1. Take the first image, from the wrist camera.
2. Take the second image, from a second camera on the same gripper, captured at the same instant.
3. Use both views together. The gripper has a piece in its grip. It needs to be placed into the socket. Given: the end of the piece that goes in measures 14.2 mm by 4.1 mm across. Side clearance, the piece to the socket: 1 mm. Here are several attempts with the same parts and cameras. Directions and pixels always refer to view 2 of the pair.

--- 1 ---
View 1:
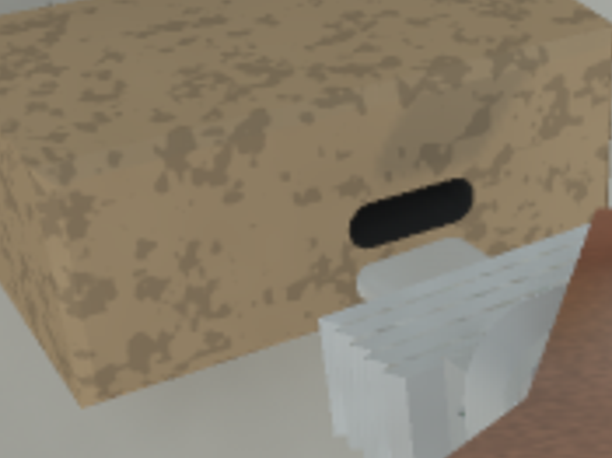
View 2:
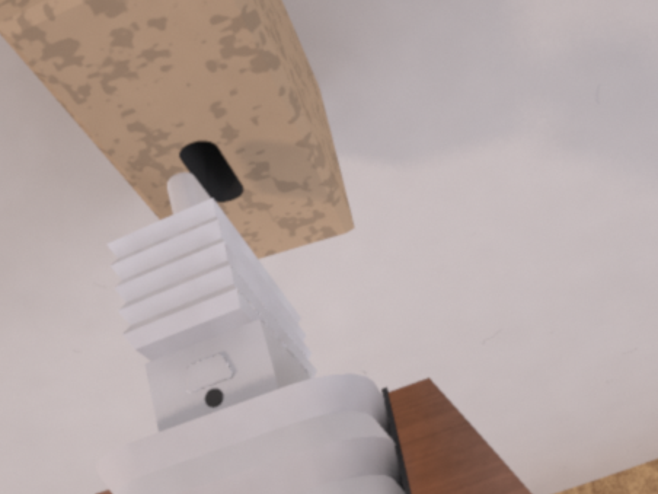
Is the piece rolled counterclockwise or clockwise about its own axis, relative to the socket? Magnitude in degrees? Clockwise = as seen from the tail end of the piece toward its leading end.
0 degrees
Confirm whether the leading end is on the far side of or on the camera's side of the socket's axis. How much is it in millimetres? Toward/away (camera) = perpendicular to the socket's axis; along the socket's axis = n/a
camera's side, 3.5 mm
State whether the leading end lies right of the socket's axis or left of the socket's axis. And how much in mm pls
left, 3.1 mm
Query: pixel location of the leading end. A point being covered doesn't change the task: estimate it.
[195, 198]
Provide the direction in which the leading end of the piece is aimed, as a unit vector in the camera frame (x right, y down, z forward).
[-0.24, -0.89, 0.38]

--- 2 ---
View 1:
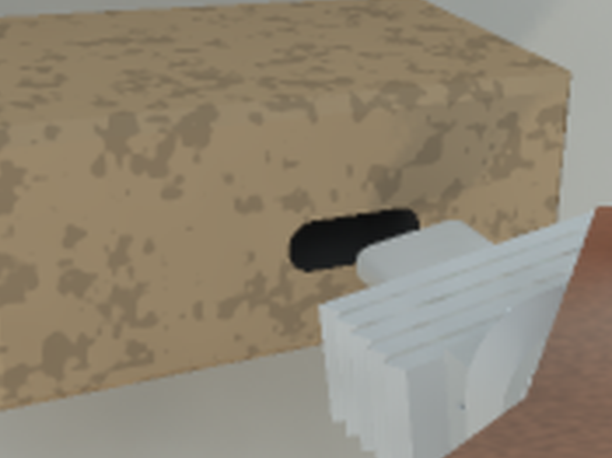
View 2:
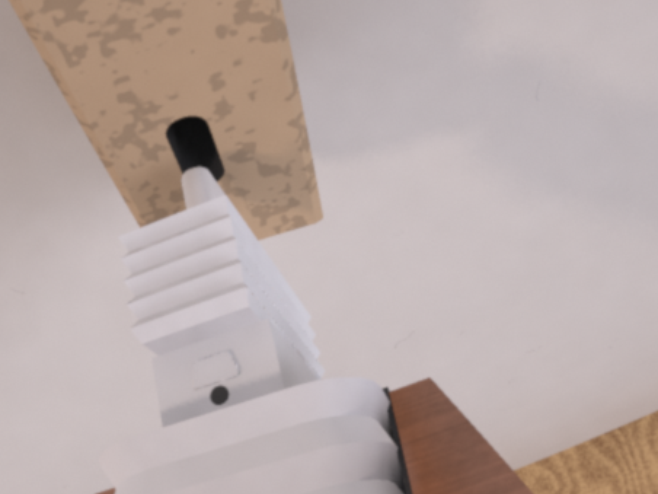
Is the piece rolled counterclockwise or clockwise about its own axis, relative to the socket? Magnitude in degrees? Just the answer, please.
counterclockwise, 9 degrees
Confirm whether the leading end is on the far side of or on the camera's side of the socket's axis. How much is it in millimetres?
far side, 4.4 mm
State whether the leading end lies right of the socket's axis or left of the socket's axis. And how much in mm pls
right, 0.3 mm
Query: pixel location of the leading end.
[209, 193]
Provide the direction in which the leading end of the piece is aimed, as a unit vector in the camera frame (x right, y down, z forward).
[-0.20, -0.90, 0.38]
